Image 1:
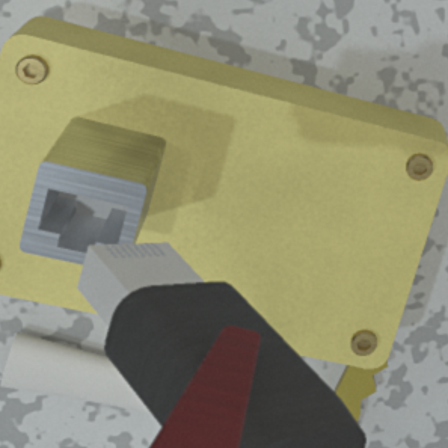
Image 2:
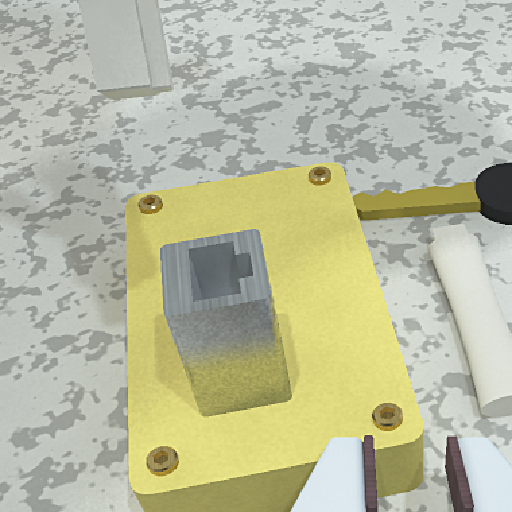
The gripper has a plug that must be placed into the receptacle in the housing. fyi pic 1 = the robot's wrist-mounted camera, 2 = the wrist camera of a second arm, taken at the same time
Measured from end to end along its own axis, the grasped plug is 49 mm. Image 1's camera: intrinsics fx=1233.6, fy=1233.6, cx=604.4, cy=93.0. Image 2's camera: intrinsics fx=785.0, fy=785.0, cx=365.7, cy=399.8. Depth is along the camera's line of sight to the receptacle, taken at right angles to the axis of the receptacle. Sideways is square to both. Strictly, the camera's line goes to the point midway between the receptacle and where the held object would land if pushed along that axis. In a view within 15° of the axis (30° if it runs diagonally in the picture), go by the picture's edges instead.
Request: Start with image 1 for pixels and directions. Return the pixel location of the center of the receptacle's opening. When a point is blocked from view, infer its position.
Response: (83, 218)
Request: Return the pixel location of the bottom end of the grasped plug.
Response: (122, 263)
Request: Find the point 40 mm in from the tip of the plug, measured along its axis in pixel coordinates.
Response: (265, 428)
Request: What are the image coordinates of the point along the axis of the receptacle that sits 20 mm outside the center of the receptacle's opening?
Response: (55, 270)
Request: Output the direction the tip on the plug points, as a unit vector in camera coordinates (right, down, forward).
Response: [-0.67, -0.41, 0.62]
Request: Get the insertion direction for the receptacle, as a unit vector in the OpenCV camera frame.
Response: [-0.20, -0.28, 0.94]
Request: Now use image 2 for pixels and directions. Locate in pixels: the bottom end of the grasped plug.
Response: (130, 93)
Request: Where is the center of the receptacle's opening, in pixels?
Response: (213, 270)
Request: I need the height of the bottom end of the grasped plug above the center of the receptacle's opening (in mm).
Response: 25 mm
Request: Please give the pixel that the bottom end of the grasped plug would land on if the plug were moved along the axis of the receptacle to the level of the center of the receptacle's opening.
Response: (176, 239)
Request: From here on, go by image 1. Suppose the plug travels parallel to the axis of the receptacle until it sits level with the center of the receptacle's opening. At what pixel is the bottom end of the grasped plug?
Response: (148, 200)
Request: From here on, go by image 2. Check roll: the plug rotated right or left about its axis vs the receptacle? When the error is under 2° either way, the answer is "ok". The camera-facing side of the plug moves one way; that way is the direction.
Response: ok
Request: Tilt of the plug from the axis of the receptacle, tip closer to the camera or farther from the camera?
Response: Closer
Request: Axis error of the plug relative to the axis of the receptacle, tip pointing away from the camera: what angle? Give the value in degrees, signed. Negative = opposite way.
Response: -33
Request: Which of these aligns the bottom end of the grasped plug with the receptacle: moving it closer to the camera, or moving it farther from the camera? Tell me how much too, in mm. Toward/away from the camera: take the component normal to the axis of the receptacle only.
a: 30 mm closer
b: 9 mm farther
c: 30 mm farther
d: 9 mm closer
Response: d
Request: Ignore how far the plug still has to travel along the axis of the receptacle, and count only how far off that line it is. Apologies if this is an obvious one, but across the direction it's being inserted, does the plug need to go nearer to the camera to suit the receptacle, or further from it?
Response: nearer
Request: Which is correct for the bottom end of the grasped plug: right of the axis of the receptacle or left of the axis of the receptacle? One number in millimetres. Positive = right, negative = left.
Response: -4
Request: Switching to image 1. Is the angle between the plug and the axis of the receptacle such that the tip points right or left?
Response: Left
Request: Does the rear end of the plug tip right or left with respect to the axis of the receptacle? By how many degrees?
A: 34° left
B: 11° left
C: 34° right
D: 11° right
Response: C
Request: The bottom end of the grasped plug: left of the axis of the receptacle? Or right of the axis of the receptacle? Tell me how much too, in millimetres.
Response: Right, 8 mm
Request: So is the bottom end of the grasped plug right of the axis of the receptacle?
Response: Yes
